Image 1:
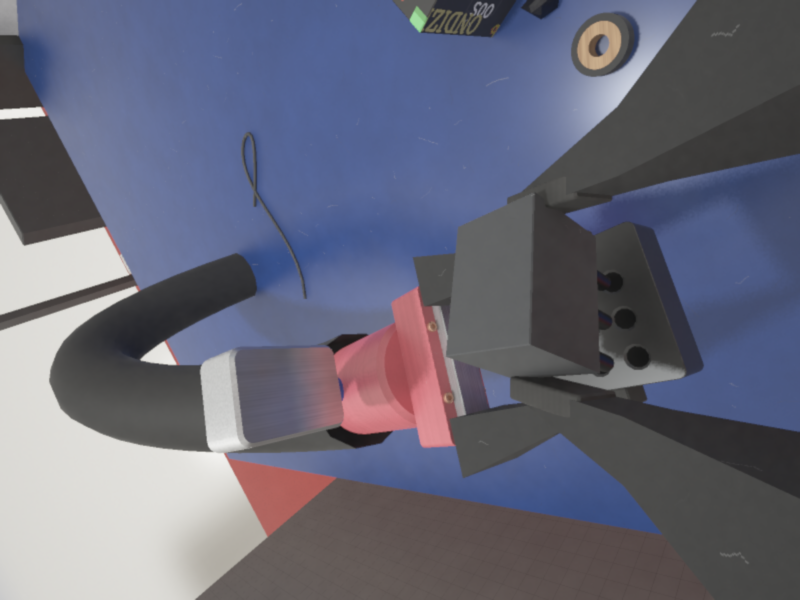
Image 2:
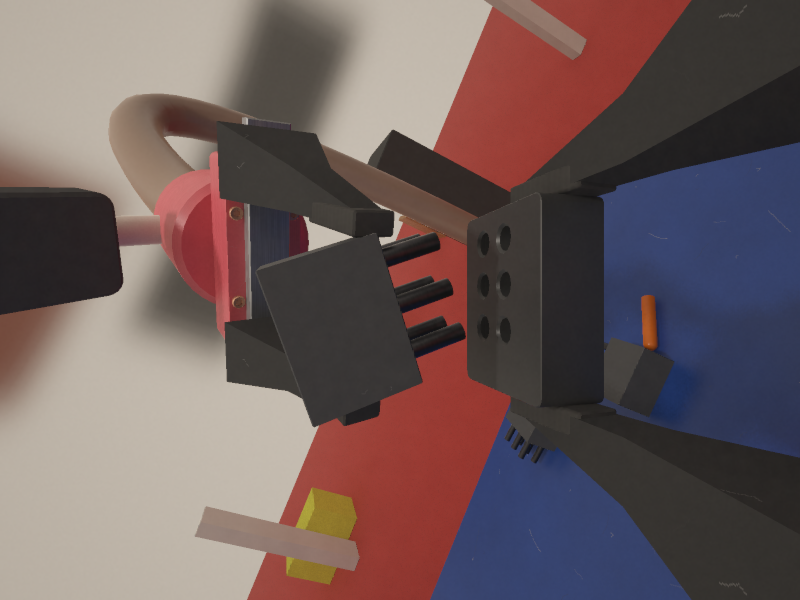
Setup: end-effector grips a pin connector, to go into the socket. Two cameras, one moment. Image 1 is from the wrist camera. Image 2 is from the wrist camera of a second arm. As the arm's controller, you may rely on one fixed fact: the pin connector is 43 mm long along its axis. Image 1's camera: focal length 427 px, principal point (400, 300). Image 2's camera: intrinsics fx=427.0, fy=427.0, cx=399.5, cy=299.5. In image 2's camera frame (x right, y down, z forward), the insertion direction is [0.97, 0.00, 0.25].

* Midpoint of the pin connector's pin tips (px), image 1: (584, 325)
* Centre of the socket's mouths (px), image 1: (605, 323)
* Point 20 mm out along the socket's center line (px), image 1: (574, 326)
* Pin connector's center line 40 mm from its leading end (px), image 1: (495, 280)
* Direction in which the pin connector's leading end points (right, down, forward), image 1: [0.78, 0.31, 0.54]
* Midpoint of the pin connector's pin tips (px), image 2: (440, 284)
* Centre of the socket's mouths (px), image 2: (492, 285)
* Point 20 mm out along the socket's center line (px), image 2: (422, 284)
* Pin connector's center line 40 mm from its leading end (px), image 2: (294, 337)
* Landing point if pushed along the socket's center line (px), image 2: (491, 285)
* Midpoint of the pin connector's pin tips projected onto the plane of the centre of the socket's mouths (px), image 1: (607, 323)
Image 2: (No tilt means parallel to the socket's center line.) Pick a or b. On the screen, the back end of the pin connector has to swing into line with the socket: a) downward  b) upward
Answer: b
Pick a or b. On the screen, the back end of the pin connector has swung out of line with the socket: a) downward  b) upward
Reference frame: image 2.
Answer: a
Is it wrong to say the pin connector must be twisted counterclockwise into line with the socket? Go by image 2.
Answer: No
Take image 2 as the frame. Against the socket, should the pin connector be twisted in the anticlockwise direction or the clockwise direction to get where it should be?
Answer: anticlockwise
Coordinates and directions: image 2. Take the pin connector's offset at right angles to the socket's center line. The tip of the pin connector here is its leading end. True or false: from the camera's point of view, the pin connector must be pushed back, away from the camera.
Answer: False
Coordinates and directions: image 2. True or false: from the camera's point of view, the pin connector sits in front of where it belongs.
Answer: False
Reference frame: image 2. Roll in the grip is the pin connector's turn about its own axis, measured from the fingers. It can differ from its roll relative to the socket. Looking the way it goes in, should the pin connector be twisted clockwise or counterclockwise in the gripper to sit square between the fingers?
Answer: It should be twisted clockwise in the gripper.
